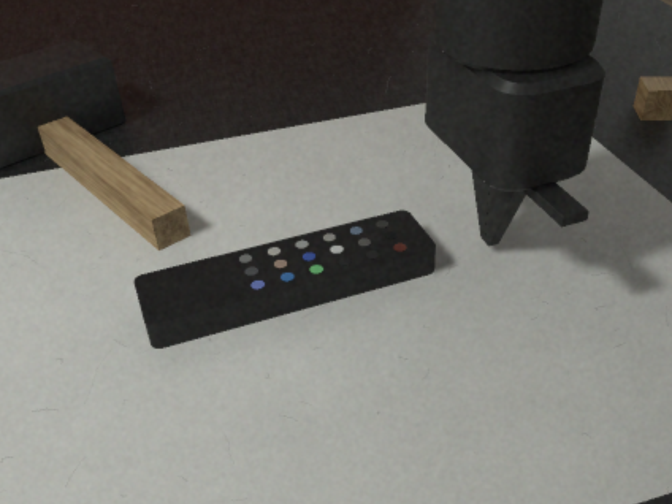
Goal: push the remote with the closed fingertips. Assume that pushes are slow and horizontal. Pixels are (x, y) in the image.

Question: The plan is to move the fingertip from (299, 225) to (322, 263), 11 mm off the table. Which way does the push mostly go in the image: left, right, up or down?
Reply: down

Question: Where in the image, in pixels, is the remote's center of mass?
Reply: (289, 274)

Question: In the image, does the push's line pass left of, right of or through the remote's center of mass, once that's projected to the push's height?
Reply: Right of it

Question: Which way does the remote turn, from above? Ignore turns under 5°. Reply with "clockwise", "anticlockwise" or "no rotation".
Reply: clockwise
